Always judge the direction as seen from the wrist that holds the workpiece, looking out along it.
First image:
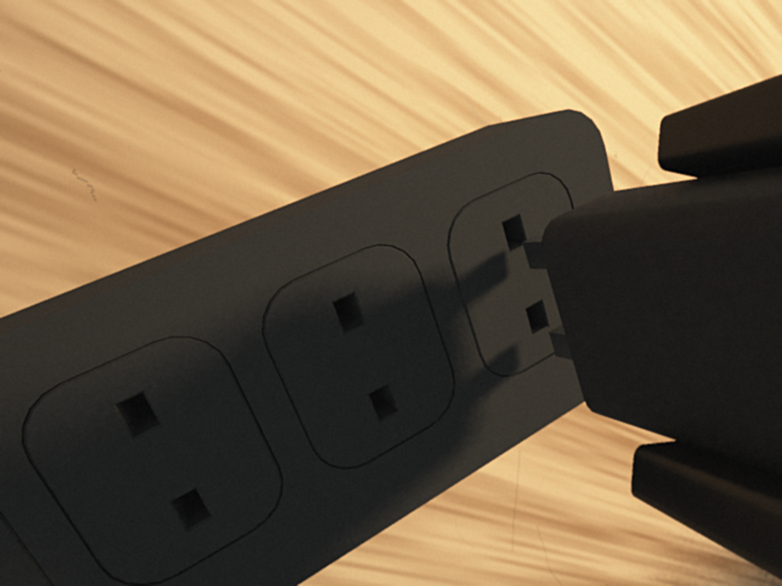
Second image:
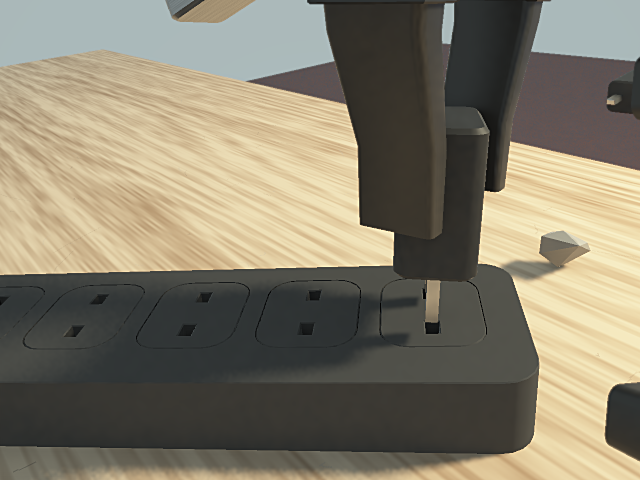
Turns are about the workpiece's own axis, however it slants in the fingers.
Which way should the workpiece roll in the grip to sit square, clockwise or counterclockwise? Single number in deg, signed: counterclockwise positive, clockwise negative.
-26

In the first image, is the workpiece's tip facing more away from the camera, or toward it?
Away
